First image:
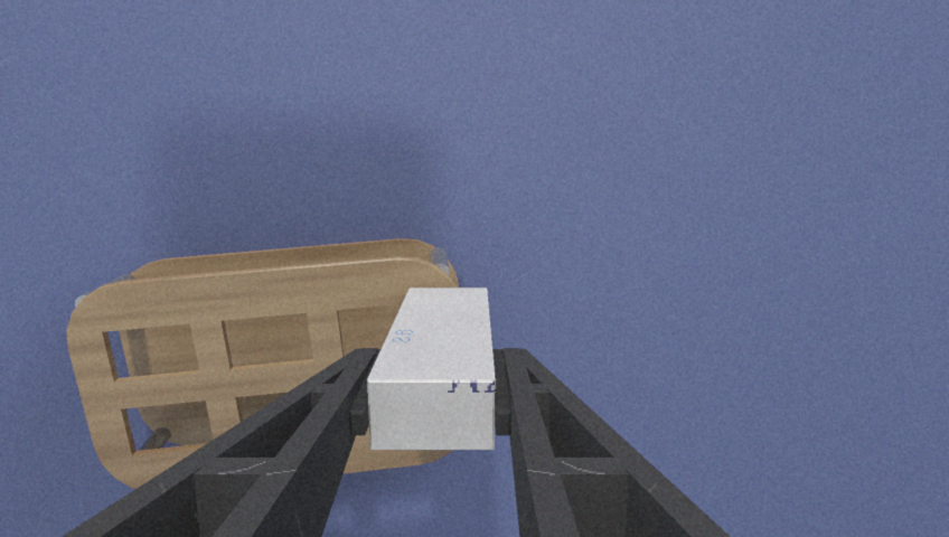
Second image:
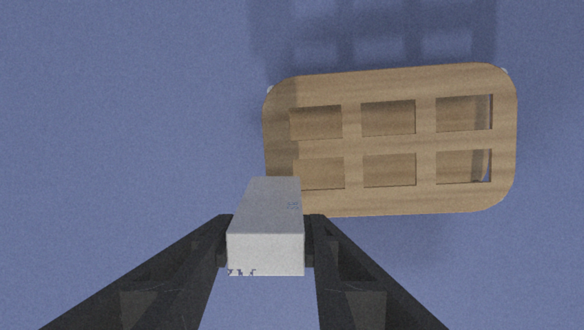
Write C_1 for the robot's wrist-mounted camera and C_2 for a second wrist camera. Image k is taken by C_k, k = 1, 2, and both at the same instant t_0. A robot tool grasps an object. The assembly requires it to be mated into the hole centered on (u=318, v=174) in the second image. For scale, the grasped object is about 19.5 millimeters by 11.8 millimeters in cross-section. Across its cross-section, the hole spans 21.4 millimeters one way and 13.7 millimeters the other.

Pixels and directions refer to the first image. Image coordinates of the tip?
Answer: [448, 310]
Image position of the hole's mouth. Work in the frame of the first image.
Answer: [381, 331]
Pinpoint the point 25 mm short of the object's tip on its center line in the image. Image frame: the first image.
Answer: [443, 342]
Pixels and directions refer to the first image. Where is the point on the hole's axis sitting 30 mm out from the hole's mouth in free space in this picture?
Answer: [371, 380]
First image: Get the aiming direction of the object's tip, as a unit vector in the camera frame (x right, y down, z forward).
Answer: [0.00, -0.21, 0.98]
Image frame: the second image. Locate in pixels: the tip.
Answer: [276, 189]
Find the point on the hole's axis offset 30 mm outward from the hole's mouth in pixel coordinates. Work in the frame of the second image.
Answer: [317, 191]
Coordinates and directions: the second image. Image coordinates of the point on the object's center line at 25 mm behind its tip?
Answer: [272, 209]
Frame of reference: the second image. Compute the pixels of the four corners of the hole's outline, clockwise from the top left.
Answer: [291, 159], [343, 156], [345, 189], [294, 191]
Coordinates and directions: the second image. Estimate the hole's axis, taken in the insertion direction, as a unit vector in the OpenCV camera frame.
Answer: [0.09, -0.17, 0.98]
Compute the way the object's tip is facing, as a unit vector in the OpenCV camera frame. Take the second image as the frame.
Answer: [0.00, -0.21, 0.98]
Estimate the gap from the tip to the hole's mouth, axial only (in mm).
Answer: 3.2
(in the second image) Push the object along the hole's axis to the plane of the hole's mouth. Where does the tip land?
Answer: [277, 188]
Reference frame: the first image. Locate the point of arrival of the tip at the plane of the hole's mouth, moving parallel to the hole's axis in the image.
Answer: [448, 306]
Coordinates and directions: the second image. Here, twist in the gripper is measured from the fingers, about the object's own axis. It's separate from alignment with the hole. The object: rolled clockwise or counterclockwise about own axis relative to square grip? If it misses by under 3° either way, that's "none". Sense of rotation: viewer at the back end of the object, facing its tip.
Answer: none
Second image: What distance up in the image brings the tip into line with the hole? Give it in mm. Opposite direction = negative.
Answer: +6.3
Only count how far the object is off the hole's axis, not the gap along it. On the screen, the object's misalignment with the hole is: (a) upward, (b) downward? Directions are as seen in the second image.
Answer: (b) downward
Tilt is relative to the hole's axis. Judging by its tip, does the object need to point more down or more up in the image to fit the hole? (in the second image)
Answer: down
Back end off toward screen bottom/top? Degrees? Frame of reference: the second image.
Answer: Toward screen bottom, 2.2°
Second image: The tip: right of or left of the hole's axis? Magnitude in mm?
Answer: 17.5 mm left
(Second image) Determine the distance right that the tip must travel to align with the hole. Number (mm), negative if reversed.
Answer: +17.5
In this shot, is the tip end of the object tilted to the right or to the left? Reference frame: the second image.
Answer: It's tilted to the left.
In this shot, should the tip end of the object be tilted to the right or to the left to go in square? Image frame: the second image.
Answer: It should be tilted to the right.
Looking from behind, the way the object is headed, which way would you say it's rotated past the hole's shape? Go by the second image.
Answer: Clockwise.
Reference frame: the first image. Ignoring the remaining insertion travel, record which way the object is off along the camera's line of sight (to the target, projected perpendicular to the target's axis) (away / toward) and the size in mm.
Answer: Toward, 7.3 mm
